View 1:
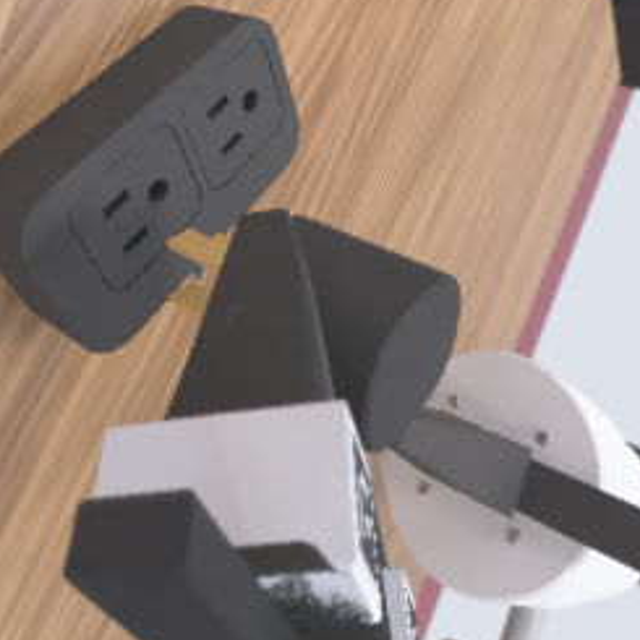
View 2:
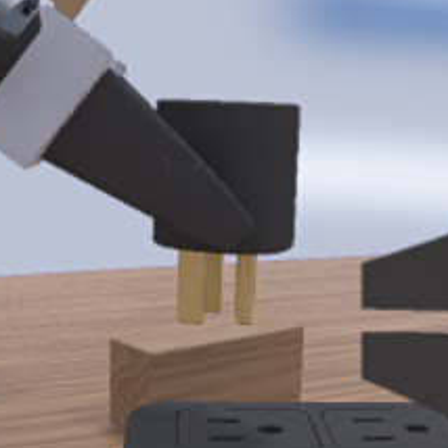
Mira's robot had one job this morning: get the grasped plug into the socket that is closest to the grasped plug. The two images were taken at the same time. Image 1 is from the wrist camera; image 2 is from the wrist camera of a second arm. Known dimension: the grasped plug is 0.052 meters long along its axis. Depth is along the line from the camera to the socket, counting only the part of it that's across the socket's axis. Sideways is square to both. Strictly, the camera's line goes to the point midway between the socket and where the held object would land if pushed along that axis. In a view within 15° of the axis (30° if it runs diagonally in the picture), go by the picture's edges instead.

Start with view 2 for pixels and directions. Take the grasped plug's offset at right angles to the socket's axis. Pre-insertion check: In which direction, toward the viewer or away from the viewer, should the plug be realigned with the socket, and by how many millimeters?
Toward the viewer, 3.9 mm
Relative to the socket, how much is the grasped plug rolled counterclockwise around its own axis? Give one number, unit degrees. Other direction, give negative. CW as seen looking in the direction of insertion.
-22.7
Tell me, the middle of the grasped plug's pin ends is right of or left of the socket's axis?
Left
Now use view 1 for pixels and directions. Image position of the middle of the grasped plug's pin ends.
(196,253)
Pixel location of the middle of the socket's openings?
(142,208)
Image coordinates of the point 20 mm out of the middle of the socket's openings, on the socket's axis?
(202,236)
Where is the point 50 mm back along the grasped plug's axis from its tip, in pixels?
(410,359)
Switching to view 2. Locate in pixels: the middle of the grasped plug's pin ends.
(220,320)
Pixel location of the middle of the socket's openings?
(245,429)
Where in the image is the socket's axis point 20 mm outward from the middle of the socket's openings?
(248,349)
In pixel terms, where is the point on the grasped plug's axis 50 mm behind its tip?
(228,108)
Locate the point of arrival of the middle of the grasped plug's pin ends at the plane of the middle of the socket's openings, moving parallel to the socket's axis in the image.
(217,422)
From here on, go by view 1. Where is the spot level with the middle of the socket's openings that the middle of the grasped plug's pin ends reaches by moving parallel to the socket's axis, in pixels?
(115,214)
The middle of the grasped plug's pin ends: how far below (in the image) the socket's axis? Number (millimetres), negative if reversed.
+3.9
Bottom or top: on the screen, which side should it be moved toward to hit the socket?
top
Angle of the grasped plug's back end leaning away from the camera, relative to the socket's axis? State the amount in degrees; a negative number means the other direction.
+0.9
